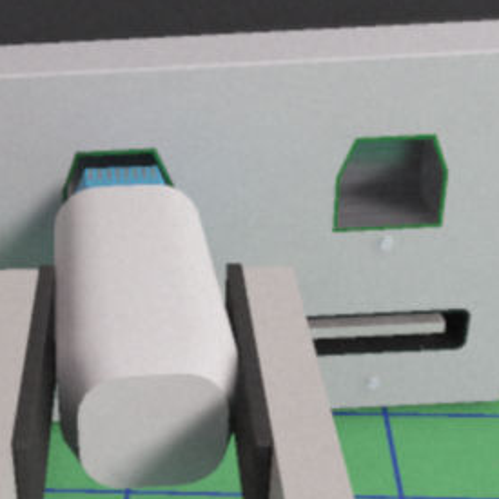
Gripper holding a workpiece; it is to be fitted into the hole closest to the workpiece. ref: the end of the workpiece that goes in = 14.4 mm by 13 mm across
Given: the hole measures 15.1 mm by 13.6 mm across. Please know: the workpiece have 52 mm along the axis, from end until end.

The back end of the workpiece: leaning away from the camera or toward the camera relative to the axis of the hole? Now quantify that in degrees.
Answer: 0 degrees
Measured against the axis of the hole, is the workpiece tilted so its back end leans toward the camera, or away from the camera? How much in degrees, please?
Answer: 0 degrees
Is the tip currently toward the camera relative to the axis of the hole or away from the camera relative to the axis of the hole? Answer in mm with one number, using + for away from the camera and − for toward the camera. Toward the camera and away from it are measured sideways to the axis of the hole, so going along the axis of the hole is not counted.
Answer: 1
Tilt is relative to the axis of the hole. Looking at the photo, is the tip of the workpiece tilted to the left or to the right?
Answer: To the left.
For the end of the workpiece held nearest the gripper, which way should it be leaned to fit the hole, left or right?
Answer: left
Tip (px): (121, 208)
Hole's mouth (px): (118, 197)
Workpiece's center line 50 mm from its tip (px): (151, 418)
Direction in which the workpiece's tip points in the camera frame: [-0.07, -0.53, 0.84]
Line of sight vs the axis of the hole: 25 degrees
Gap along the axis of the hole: 2 mm
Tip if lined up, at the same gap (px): (118, 203)
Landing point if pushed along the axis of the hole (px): (121, 203)
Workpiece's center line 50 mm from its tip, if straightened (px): (124, 419)
